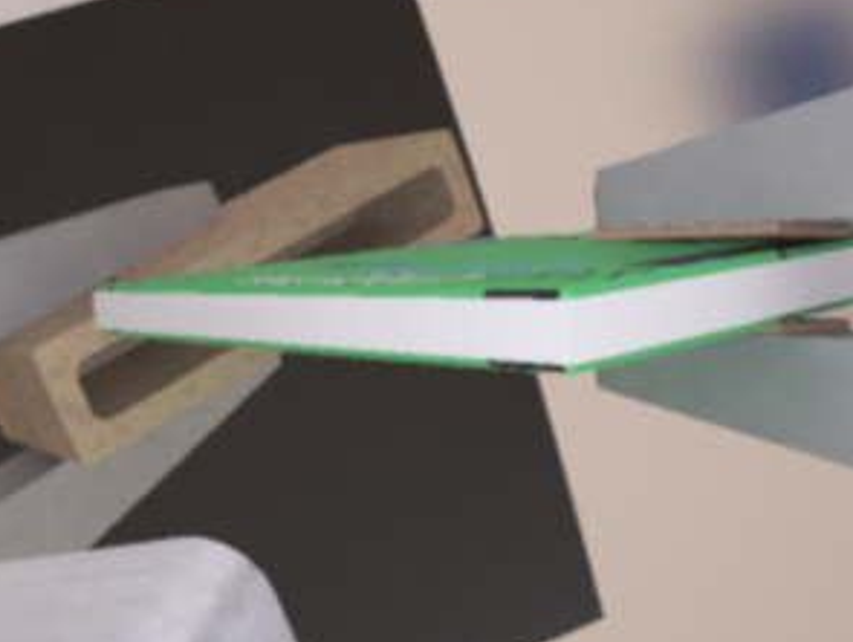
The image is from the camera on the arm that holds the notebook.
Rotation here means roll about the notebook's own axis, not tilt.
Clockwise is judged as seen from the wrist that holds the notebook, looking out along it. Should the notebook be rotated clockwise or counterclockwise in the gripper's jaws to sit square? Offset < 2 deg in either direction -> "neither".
clockwise

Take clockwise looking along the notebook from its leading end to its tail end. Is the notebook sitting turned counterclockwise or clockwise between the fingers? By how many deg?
6 deg clockwise
